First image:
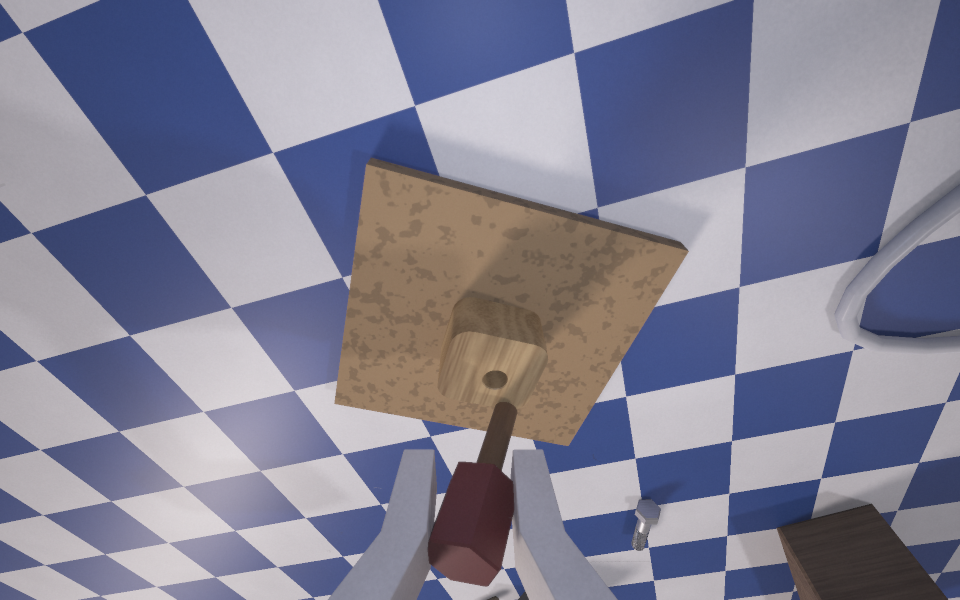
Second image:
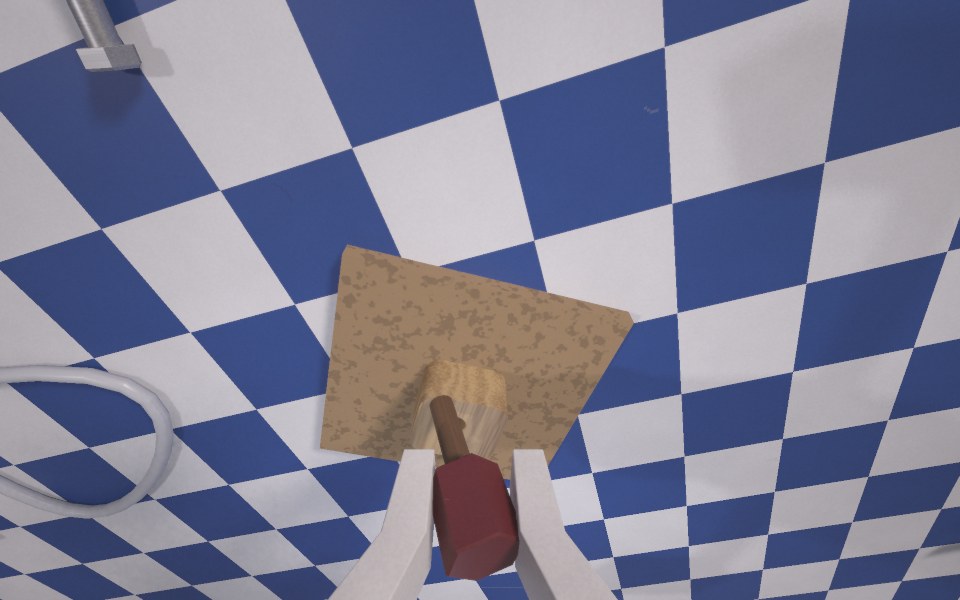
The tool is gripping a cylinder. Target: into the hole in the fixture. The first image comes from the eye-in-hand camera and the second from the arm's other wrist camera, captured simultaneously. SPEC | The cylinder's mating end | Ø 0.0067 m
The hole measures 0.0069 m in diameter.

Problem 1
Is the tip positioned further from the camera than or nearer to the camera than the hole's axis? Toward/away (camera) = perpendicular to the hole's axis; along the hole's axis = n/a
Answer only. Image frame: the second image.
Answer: nearer

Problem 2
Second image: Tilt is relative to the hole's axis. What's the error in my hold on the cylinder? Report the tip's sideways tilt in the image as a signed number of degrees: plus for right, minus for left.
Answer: -16°

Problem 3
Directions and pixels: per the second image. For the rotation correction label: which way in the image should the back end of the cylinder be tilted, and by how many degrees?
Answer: Left, 16°
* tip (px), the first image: (506, 409)
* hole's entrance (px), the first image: (495, 380)
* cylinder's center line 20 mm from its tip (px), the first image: (488, 467)
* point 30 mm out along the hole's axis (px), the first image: (500, 477)
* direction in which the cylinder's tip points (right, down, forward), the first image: [0.27, -0.54, 0.80]
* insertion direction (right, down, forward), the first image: [-0.01, -0.56, 0.83]
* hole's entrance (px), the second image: (453, 425)
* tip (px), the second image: (440, 403)
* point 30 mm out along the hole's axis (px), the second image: (448, 523)
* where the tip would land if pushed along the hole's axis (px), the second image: (441, 400)
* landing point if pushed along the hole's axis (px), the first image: (506, 406)

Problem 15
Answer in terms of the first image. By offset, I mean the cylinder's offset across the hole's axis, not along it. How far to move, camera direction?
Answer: 10.9 mm toward the camera.
